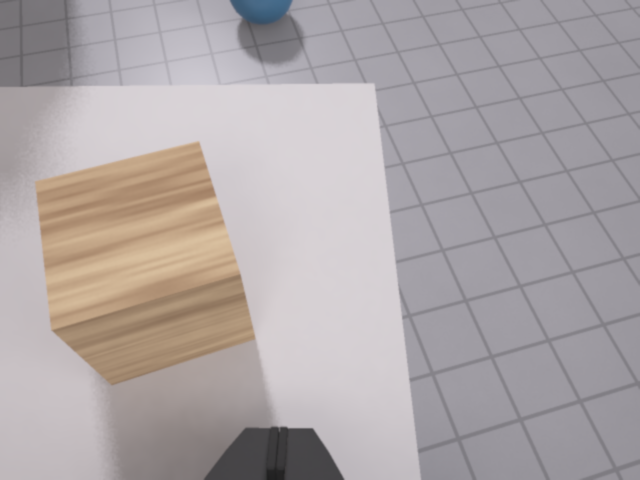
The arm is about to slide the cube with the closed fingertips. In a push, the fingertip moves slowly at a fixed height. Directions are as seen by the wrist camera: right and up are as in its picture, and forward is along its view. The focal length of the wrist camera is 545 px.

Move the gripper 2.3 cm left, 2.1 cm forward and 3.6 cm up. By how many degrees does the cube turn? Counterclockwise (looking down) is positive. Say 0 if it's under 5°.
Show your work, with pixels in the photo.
The push goes from (279, 449) to (213, 313).
In the photo, it goes mostly up.
The center of mass is at (154, 266). Projected to the push's height, it's at (163, 284).
The push's line passes right of the center of mass.
Pushing up, right of the center of mass, turns it counterclockwise.
Answer: 6

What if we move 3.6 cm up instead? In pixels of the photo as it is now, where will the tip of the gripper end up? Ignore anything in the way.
(279, 321)
